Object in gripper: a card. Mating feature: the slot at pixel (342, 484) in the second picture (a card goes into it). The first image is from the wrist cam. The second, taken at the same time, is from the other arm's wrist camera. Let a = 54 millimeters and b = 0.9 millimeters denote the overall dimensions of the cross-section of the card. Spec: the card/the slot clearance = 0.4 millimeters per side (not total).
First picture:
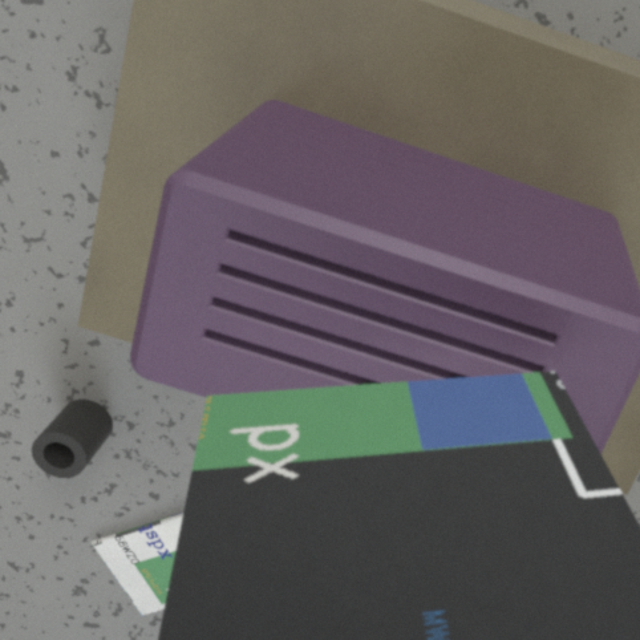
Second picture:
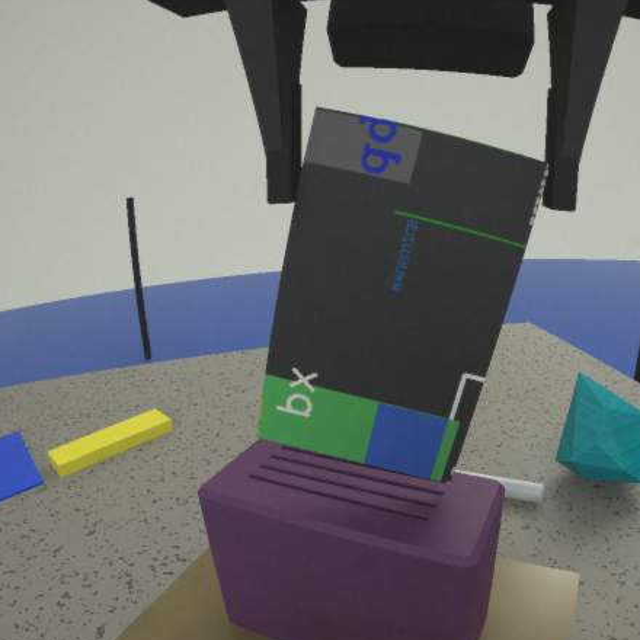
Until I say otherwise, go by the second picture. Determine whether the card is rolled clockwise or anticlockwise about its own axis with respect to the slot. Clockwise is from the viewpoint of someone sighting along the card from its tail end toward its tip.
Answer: anticlockwise

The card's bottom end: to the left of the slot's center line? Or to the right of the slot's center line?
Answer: right

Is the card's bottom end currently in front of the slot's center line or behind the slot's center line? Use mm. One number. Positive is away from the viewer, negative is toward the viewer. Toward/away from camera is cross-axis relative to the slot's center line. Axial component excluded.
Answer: -1.5

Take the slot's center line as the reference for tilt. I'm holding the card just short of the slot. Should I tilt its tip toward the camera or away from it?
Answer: Toward the camera.

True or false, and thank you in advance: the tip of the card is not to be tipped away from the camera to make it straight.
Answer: True

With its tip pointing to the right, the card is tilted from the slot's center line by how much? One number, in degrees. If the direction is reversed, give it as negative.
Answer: -12.8

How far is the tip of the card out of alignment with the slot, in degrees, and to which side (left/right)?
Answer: 12.8 degrees, left

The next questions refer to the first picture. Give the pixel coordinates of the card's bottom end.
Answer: x=387, y=384

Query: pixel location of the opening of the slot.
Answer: x=373, y=352

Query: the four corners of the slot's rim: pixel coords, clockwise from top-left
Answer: x=216, y=298, x=527, y=396, x=524, y=404, x=214, y=307

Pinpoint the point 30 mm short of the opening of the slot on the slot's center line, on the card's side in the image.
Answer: x=339, y=462

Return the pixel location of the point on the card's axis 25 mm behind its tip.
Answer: x=404, y=482

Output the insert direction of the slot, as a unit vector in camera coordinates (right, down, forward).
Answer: [0.04, -0.38, 0.92]

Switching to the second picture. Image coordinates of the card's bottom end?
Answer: x=352, y=460

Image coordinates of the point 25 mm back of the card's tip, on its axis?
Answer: x=372, y=376

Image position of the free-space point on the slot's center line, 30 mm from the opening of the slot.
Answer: x=337, y=384

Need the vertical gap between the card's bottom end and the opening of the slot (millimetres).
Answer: 8.4 mm

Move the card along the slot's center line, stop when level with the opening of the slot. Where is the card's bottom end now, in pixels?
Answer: x=353, y=486

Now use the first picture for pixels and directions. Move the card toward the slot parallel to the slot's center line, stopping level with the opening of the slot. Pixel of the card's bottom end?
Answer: x=394, y=358
